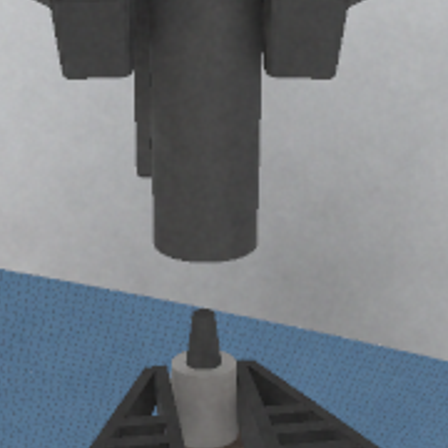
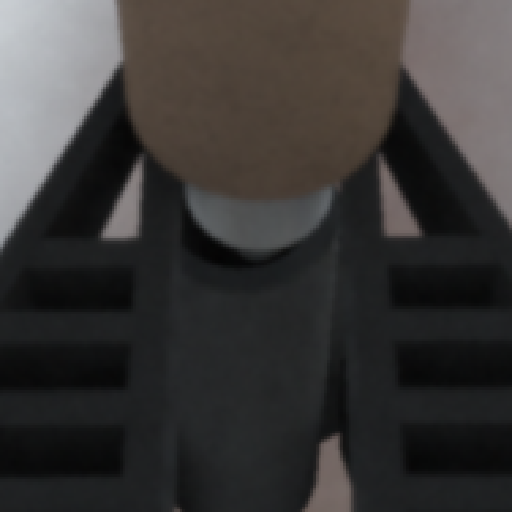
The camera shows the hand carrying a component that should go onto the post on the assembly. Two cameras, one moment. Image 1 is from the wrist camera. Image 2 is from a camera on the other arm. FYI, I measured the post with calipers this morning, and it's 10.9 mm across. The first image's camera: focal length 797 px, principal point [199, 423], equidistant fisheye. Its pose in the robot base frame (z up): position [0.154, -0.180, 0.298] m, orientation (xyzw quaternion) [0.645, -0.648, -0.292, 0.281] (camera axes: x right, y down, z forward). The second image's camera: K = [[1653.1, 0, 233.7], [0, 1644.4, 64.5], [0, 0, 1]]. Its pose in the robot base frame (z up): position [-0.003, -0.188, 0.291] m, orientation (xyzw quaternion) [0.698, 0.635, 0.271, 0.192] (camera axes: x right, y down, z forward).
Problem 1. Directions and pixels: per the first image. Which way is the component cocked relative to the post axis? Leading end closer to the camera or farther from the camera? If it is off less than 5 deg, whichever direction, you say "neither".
neither
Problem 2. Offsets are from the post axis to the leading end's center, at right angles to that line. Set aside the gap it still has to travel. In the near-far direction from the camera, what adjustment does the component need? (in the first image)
Move it nearer the camera.
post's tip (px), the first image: [203, 312]
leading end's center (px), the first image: [205, 244]
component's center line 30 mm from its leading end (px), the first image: [205, 46]
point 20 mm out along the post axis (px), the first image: [203, 178]
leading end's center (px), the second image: [239, 203]
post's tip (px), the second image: [257, 240]
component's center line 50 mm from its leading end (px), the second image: [241, 464]
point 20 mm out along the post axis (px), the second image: [255, 353]
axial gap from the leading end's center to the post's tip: 8.1 mm
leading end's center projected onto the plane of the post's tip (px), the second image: [239, 150]
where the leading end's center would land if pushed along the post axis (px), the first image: [205, 295]
